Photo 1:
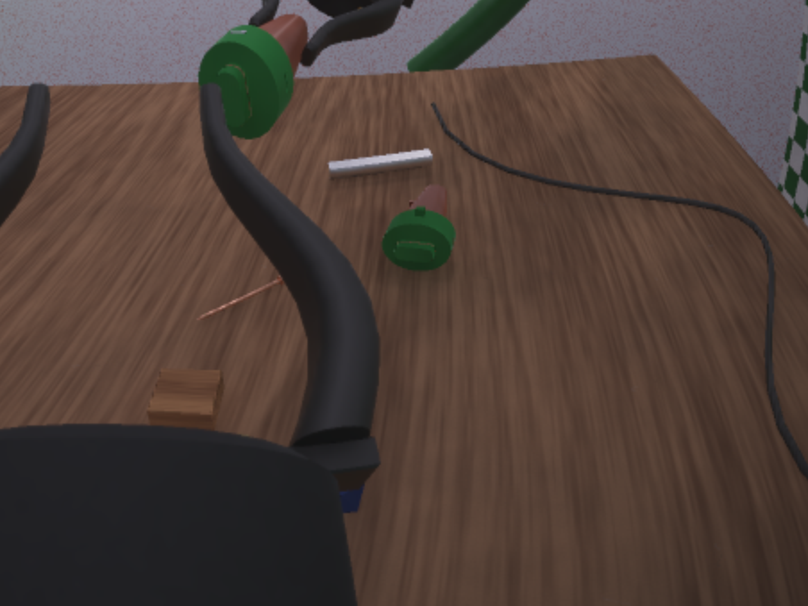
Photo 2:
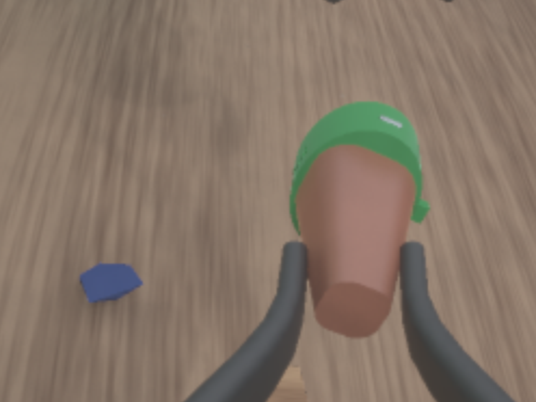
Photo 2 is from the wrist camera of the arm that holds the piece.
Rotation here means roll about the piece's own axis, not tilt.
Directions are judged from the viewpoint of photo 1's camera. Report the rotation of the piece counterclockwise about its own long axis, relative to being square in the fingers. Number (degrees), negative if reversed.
27

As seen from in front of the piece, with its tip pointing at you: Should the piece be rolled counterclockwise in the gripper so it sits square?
no

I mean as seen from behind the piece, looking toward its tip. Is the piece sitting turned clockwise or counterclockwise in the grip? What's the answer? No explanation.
clockwise

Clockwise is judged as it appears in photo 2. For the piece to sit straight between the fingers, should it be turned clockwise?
no

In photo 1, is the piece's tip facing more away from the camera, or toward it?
toward

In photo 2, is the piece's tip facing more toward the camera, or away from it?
away
